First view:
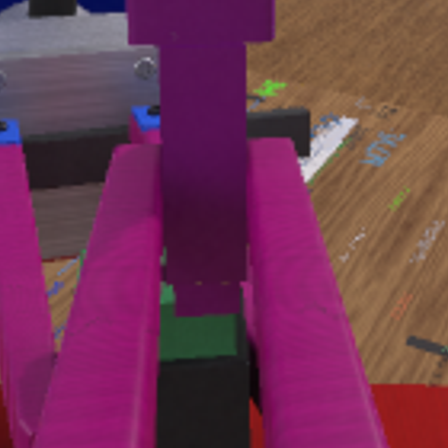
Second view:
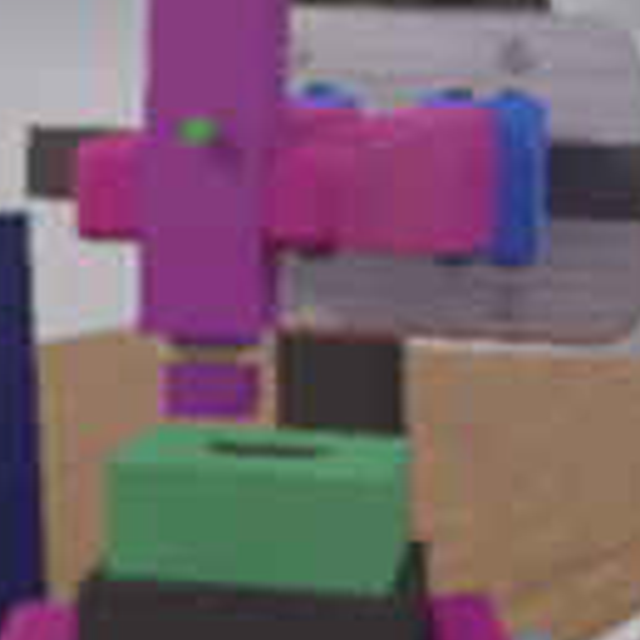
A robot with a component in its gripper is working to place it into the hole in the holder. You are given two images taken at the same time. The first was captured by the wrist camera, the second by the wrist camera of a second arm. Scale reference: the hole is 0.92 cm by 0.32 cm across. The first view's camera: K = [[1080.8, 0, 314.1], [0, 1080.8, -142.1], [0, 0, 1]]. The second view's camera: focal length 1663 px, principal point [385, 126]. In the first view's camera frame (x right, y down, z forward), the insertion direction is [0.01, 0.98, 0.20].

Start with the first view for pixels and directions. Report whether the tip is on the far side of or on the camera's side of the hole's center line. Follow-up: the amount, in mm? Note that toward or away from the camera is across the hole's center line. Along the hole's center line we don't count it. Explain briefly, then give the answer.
The first view: tip at [207, 309], hole at [155, 272]
The second view: tip at [207, 416], hole at [266, 450]
Let g be the gap along the axis, d the offset away from the first view's camera, and s the offset to the right in the first view
s ≈ 6.1 mm
In the first view it looks -4.7 mm out along the axis: 0.84 g + 0.54 d - 0.01 s = -4.7
In the second view it looks 2.4 mm out along the axis: 0.97 g - 0.22 d + 0.03 s = 2.4
Solving: g = 0.2 mm, d = -9.0 mm
Final answer: camera's side, 9.0 mm

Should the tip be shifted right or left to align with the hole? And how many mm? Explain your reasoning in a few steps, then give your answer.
Tip at [207, 309], hole at [155, 272]
Gap along the axis ≈ 0.2 mm
Pushed straight in, it lands at [207, 311]
Its miss has a component of 50.2 px right
Scale that way ≈ 8.25 px/mm
Offset = 50.2 / 8.25 = 6.1 mm
Final answer: left, 6.1 mm

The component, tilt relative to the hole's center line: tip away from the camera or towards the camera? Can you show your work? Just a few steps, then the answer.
Tip at [207, 309]
30 mm back along its center line: [202, 77]
If it were straight, that would be at [199, 72]
The difference has a component of 4.3 px towards the camera
At about 3.54 px/mm, that's 4.3 / 3.54 = 1.2 mm
Its back end leans asin(1.2 / 30) = 2° that way, so its tip points away from the camera
Final answer: away
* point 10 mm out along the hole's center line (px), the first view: [152, 200]
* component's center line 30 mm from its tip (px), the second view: [220, 27]
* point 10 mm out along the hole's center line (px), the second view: [271, 310]
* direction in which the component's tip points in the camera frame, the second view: [-0.03, 1.00, -0.01]
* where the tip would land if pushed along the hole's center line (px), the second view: [207, 419]

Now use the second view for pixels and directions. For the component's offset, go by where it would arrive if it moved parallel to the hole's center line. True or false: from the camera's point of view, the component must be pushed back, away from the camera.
False

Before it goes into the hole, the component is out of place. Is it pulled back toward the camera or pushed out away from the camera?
Pushed out
